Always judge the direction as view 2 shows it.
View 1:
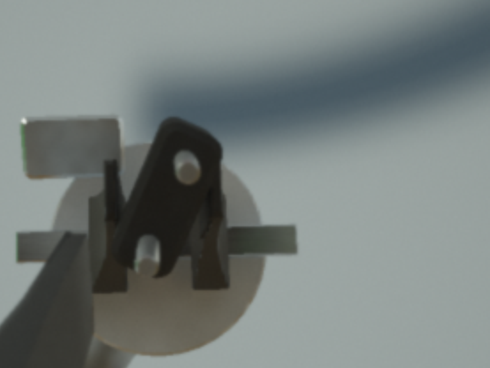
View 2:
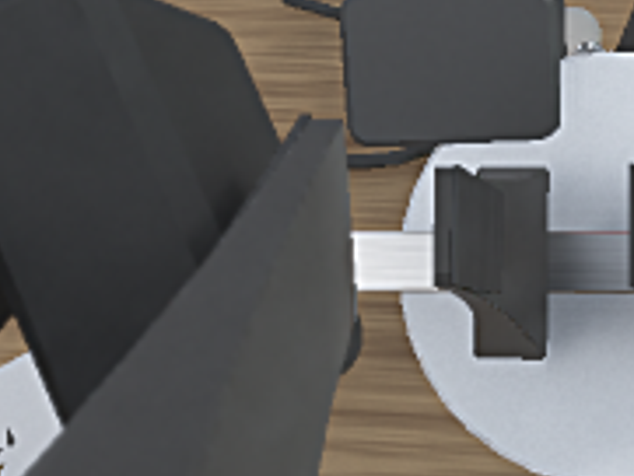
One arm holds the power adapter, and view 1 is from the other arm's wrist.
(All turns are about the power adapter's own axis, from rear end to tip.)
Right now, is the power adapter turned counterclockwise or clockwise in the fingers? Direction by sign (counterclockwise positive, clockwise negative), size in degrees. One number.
+24
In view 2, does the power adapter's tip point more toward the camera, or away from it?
Away
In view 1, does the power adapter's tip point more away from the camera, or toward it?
Toward
